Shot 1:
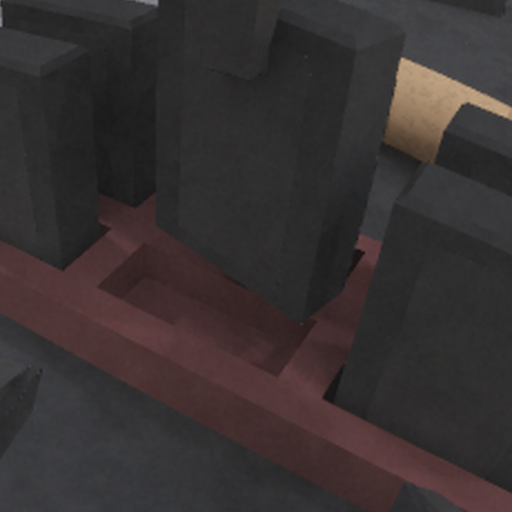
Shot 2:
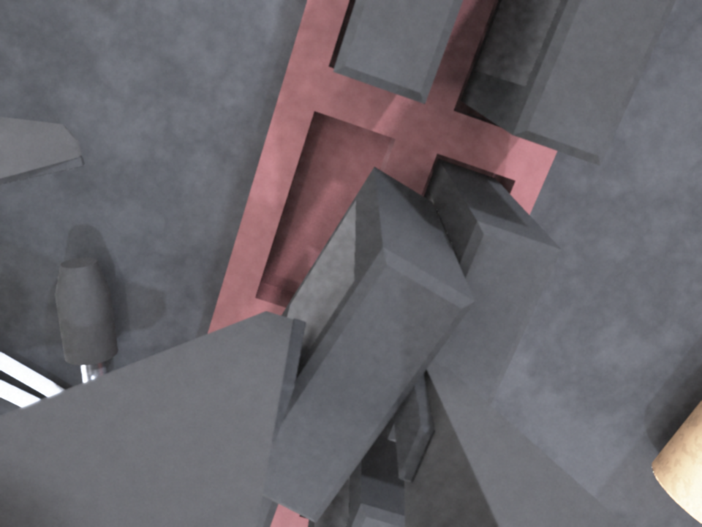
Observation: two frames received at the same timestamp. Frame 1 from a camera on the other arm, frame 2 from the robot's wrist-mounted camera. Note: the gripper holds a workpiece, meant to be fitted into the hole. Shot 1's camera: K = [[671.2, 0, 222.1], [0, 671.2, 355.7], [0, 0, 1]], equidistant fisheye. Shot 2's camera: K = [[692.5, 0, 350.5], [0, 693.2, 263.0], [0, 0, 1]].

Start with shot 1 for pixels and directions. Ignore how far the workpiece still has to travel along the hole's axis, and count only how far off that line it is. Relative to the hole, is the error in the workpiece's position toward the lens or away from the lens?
Away from the lens

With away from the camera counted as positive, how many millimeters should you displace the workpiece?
-5.1 mm

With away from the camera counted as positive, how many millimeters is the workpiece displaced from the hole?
5.1 mm

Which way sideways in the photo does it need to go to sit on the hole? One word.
left

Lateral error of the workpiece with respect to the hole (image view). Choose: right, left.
Right

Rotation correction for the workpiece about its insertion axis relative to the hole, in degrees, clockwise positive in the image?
-13

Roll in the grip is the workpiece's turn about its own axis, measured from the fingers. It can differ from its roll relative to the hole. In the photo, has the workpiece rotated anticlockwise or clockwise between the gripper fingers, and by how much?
It has rotated 13° clockwise between the fingers.
